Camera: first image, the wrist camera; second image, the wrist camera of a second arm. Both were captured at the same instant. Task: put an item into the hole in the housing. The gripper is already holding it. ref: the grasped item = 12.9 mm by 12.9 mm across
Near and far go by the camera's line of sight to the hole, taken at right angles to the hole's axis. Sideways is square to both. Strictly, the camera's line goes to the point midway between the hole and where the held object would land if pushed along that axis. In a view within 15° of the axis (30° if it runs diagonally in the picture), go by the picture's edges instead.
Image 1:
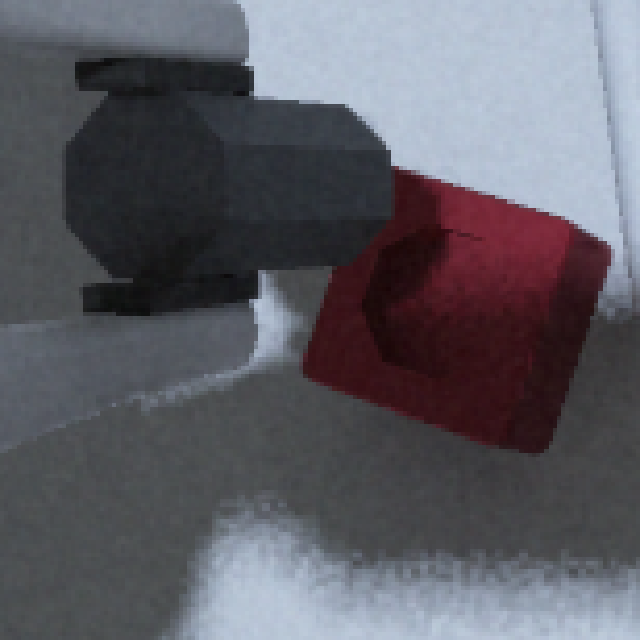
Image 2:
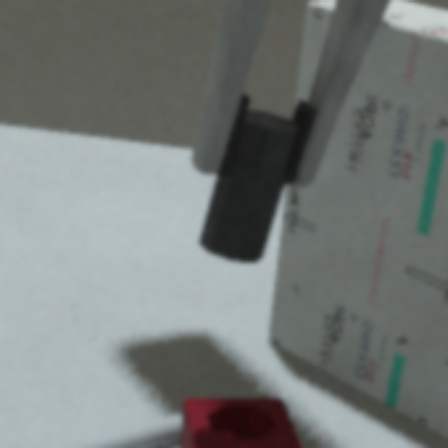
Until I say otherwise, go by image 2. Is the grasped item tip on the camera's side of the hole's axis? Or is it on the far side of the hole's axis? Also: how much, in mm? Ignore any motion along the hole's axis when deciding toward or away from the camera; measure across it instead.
Far side, 1.9 mm

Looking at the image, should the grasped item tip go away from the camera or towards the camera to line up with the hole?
Towards
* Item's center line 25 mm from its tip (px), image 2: [265, 130]
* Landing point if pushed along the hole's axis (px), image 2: [215, 415]

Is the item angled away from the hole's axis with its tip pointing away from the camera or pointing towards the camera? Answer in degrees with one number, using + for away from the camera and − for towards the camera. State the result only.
-3

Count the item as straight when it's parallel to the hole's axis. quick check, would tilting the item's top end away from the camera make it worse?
yes
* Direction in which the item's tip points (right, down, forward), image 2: [-0.22, 0.82, 0.53]
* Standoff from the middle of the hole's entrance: 39.0 mm
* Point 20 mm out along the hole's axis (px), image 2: [250, 340]
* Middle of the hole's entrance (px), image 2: [241, 422]
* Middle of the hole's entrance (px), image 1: [433, 300]
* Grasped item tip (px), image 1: [319, 185]
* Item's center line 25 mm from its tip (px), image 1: [159, 185]
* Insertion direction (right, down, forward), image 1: [0.37, 0.16, 0.91]
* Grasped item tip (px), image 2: [230, 250]

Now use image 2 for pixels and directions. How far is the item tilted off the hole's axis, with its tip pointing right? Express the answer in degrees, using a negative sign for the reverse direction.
-10
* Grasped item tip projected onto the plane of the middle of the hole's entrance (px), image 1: [478, 258]
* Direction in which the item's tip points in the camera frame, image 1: [0.41, -0.02, 0.91]
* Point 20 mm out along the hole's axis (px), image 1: [356, 271]
